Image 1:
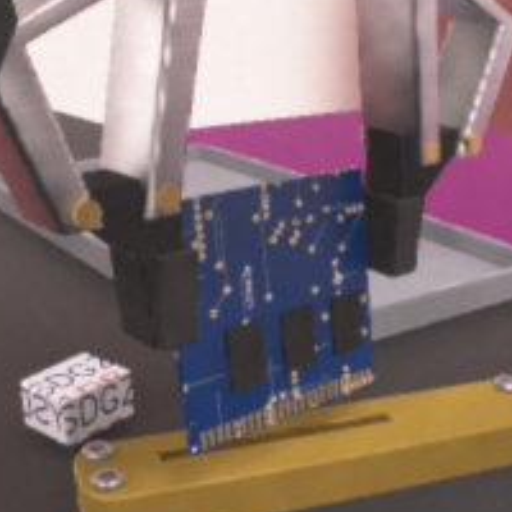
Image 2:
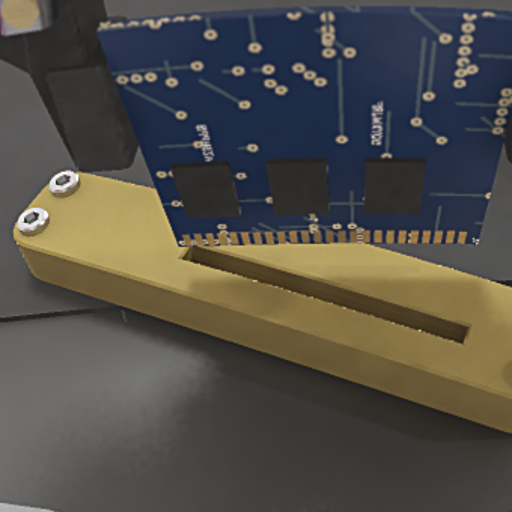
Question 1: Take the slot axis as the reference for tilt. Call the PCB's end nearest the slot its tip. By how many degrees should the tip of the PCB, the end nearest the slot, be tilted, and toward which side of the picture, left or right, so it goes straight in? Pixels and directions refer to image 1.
6° to the left
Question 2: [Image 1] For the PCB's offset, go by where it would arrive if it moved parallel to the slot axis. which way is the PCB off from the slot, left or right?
right
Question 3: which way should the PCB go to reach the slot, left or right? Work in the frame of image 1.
left
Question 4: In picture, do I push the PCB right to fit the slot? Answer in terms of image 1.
No
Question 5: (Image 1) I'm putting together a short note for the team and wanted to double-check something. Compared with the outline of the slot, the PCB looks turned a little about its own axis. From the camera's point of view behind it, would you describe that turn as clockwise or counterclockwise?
Counterclockwise
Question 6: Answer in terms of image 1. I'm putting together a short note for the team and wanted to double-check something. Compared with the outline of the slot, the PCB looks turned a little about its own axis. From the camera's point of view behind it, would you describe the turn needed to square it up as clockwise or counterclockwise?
Clockwise
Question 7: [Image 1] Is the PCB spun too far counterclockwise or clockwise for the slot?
Counterclockwise
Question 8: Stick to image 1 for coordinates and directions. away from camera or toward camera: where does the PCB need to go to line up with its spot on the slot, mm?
away from camera, 4.5 mm
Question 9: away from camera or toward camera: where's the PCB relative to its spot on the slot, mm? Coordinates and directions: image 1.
toward camera, 4.5 mm
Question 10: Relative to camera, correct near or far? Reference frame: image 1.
Far
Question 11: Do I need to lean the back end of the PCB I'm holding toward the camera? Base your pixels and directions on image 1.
Yes.
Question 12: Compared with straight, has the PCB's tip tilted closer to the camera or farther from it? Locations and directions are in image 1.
Closer to the camera.
